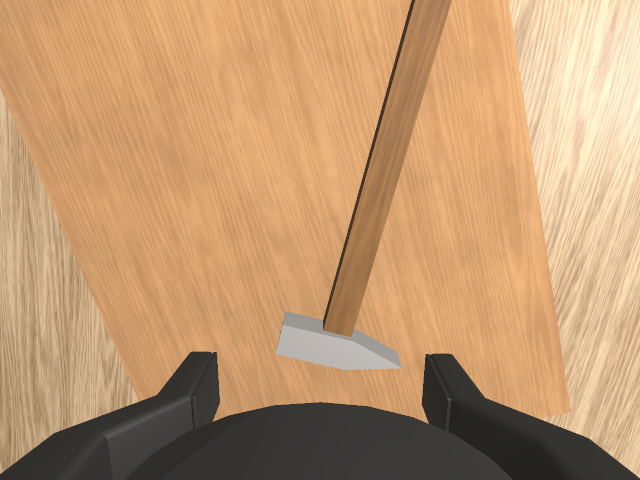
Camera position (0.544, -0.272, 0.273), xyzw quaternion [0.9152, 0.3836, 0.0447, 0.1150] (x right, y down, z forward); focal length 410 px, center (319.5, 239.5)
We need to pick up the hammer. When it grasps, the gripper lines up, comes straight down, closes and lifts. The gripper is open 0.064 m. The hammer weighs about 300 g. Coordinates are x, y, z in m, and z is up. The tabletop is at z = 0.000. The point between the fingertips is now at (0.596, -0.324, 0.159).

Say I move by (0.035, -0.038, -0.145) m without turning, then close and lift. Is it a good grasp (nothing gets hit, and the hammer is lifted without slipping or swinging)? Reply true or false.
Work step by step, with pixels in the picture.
Open fingertips: (271, 323) and (365, 324)
Their height above the table: 0.014 m
Way in: clear.
The fingers overlap it by 0.009 m from their tips.
Width at the pads: 0.053 m
Once gripped, the pads press on it about 15° from head-on.
Weight: about 300 g
Center of mass: (335, 321), 0.011 m horizontally from the middle of where it's gripped
The pads can hold that.
Answer: true
